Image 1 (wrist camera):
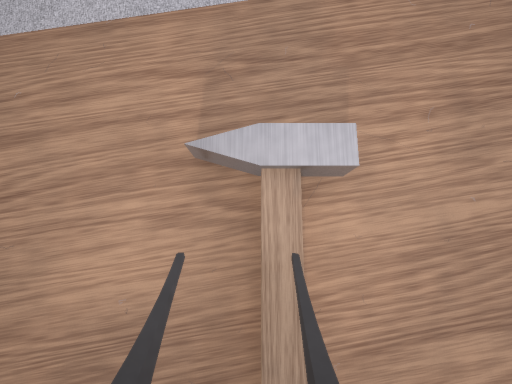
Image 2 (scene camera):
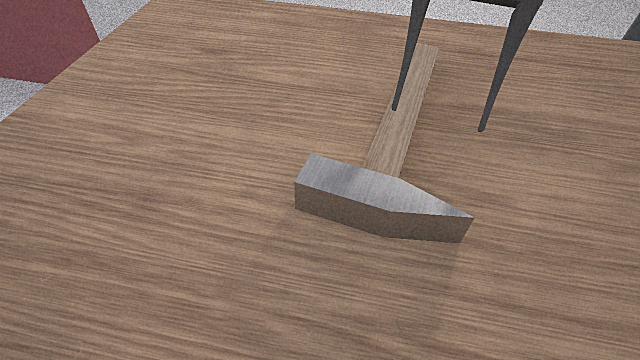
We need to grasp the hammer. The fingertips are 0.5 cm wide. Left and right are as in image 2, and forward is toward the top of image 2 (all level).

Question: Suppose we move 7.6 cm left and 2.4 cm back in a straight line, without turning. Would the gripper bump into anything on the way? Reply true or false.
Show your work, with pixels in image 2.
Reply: Path of the gripper's tip: (435, 120) to (337, 139)
Height above the table: 4.2 cm to 4.2 cm
Nothing is in the way.
Answer: false
